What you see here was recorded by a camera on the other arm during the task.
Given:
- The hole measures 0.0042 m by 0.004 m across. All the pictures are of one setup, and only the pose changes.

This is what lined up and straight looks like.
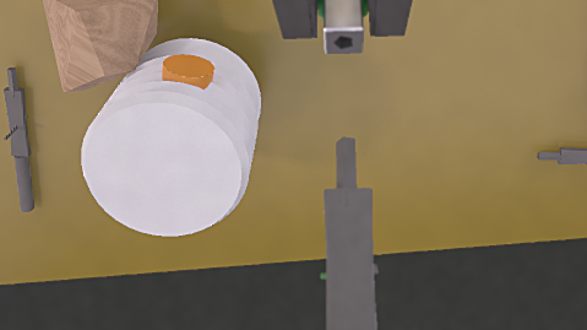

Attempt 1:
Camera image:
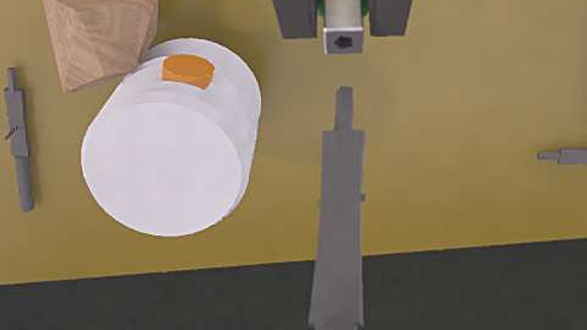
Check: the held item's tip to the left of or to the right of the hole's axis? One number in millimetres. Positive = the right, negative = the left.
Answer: 0.1
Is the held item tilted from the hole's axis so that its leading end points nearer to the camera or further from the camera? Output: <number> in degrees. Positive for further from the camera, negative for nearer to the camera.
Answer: -3
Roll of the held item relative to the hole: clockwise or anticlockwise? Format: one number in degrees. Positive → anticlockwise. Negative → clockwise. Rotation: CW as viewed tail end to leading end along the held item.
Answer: 7
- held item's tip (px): x=345, y=90
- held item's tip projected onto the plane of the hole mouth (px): x=344, y=54

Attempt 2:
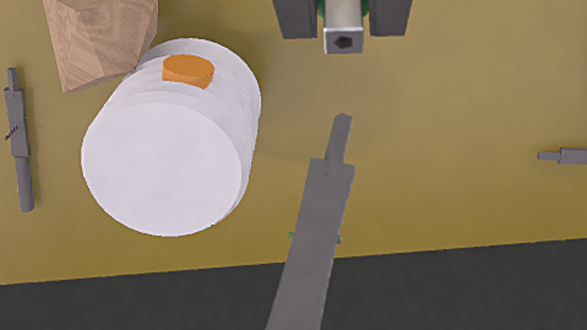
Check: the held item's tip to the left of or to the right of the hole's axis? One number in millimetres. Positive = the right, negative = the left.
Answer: -0.3
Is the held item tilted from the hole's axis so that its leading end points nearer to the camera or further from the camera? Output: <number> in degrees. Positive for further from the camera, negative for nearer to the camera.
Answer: -3
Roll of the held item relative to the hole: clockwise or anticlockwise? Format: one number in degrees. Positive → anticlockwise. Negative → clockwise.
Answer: 0
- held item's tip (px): x=344, y=118
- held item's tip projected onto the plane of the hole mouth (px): x=342, y=47

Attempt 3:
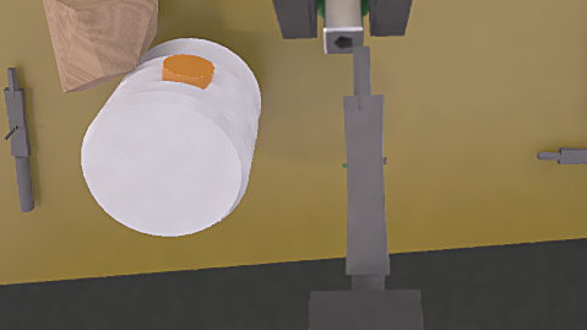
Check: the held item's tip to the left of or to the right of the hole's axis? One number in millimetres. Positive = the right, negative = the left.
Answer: 3.7
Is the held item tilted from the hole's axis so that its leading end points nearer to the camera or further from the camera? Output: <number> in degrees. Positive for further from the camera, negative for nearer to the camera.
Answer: -30
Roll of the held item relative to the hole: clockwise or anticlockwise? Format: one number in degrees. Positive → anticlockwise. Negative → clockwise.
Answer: 6
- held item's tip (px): x=362, y=47
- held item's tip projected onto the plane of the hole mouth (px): x=361, y=41

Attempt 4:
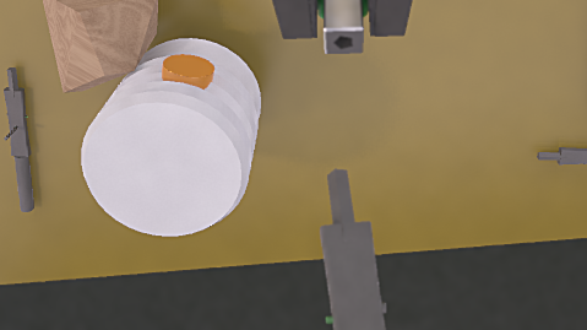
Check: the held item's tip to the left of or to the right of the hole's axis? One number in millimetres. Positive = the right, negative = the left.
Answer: -1.6
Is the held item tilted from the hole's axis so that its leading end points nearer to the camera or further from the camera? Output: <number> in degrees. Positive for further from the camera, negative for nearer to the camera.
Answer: 3
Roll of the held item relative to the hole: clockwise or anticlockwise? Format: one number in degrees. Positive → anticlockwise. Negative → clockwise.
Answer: -3
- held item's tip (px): x=337, y=174
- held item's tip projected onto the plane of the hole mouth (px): x=335, y=42

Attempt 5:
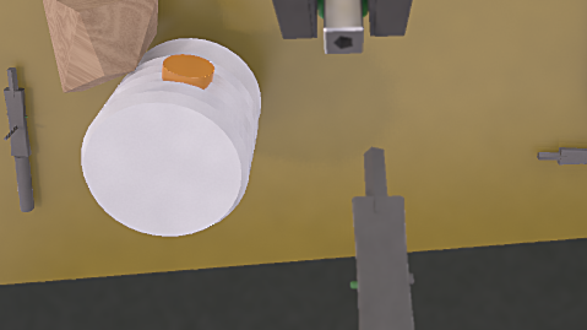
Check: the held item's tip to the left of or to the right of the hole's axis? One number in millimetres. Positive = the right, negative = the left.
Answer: 4.8
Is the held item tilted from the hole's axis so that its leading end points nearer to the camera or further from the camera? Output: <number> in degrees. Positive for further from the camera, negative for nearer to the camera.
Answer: 9
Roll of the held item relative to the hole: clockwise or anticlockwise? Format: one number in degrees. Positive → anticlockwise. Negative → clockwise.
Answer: 0
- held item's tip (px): x=374, y=153
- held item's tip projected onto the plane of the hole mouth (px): x=367, y=33

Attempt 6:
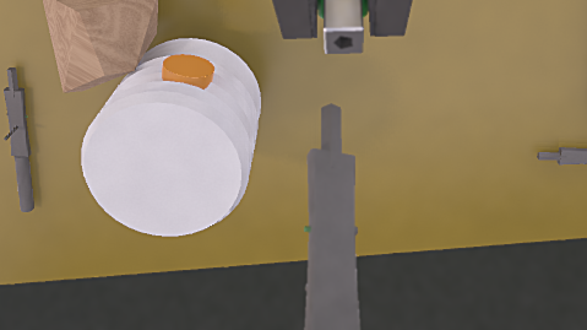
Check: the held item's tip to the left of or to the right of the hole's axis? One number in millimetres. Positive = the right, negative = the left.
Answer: -2.7
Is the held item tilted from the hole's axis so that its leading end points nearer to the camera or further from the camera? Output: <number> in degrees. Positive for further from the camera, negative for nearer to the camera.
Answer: 0
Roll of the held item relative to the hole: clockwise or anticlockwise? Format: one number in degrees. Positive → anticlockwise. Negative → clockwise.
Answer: -21
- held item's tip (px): x=331, y=109
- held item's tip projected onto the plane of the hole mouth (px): x=330, y=37
